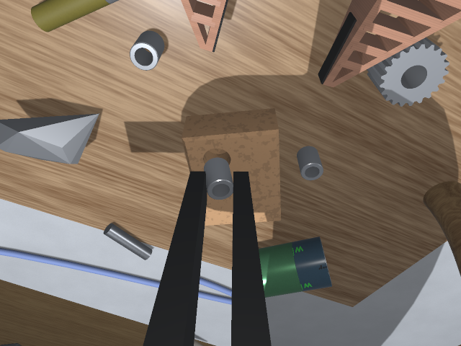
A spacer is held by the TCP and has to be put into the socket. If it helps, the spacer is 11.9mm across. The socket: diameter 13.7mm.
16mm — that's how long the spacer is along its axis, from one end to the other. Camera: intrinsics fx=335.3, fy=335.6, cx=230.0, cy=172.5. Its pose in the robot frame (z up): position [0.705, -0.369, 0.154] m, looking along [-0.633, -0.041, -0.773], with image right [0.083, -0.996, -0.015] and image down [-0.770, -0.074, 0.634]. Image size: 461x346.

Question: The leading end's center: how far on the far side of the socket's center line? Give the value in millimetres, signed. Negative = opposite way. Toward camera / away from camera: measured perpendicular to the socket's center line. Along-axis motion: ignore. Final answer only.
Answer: -2

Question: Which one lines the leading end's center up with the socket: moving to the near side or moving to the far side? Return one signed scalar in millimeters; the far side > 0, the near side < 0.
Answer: +2

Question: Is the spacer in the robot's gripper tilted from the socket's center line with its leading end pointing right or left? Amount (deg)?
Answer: Left, 9.8 degrees

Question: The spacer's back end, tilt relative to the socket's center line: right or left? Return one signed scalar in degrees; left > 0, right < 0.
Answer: -9.8

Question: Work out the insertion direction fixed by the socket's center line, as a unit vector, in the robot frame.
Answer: [0.00, 0.00, -1.00]

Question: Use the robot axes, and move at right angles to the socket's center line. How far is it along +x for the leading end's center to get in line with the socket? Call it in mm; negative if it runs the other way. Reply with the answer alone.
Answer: -2

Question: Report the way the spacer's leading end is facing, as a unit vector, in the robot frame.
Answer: [0.00, 0.17, -0.99]

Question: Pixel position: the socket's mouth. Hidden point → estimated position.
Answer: (216, 159)

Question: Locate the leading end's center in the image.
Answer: (216, 167)

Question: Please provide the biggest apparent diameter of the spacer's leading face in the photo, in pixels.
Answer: 25 px

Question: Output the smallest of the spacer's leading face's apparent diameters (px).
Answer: 20 px

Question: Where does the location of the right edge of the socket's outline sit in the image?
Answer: (230, 160)

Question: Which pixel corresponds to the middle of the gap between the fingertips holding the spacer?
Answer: (219, 183)

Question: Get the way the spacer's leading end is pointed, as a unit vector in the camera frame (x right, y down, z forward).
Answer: [-0.15, -0.64, 0.76]

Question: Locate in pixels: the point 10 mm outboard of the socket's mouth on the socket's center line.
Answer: (216, 172)

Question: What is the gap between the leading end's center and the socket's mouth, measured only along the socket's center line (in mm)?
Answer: 9 mm

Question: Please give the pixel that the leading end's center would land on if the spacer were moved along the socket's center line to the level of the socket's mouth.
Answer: (217, 155)

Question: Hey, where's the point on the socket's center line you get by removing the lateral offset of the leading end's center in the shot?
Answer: (216, 171)
